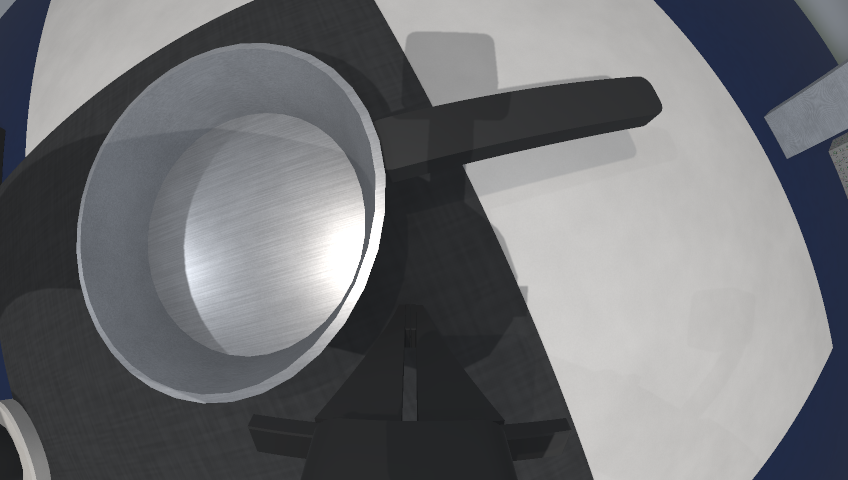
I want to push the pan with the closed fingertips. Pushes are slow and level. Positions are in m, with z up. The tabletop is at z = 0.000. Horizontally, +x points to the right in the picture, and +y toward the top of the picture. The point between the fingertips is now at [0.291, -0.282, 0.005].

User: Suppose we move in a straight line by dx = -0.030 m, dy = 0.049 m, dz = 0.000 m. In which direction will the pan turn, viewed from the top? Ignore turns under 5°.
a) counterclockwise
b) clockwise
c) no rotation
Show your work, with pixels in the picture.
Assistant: The push goes from [410, 312] to [347, 208].
In the picture, it goes mostly up.
The center of mass is at [246, 214]. Projected to the push's height, it's at [256, 220].
The push's line passes right of the center of mass.
Pushing up, right of the center of mass, turns it counterclockwise.
Answer: a
